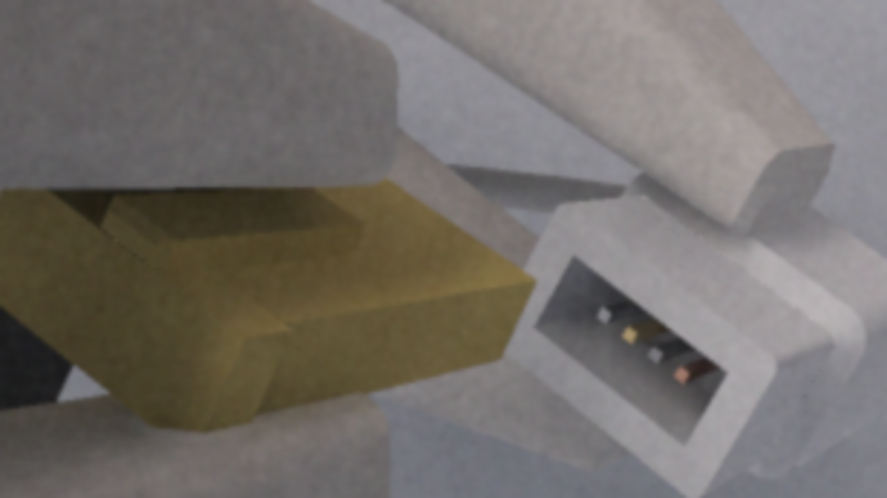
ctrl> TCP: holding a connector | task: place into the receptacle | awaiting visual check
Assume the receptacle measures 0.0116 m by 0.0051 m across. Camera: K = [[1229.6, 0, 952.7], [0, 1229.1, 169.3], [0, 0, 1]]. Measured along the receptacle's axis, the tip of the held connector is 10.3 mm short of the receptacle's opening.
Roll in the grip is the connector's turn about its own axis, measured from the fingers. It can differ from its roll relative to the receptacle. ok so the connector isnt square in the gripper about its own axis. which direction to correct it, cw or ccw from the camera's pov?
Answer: ccw
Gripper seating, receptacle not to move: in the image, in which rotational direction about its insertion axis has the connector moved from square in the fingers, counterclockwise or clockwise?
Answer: Clockwise
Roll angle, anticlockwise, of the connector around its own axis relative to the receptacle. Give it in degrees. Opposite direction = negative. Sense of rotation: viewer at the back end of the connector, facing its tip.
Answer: 4
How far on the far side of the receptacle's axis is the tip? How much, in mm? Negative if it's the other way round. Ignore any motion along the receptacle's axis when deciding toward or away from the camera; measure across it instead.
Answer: 2.6
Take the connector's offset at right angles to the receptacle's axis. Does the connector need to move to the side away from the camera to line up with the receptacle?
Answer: No
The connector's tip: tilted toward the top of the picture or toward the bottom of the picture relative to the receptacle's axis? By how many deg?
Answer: down, 1 degree
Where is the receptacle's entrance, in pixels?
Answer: (628, 349)
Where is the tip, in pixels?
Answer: (440, 262)
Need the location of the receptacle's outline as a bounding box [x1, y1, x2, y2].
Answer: [533, 254, 728, 446]
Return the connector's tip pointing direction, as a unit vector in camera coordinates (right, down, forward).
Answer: [0.30, -0.02, 0.95]
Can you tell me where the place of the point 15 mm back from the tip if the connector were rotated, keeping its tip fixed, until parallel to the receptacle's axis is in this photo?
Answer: (165, 305)
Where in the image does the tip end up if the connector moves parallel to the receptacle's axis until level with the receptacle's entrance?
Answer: (564, 243)
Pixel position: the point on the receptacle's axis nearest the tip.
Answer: (512, 386)
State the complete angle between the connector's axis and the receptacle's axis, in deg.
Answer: 1 degree
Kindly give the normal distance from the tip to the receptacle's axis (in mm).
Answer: 7.2 mm
